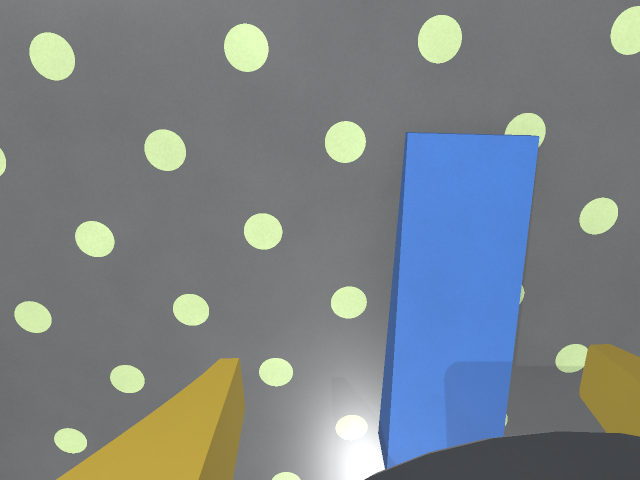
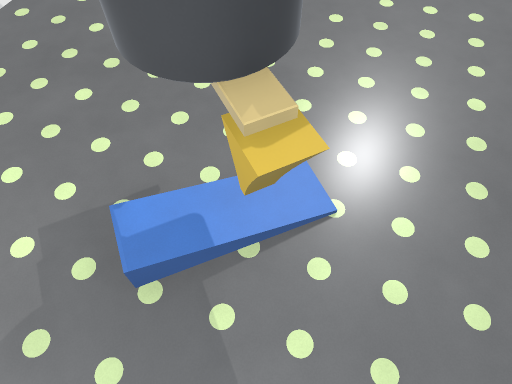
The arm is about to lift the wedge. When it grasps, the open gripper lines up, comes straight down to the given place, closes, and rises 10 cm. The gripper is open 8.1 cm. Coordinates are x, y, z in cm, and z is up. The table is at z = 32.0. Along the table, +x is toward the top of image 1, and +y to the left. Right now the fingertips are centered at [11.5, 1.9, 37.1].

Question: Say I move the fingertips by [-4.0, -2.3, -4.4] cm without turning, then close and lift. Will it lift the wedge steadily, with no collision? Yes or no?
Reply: Yes

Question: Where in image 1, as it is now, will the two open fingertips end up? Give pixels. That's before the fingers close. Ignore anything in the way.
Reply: [331, 393] and [552, 384]

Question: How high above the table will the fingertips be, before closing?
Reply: 0.7 cm
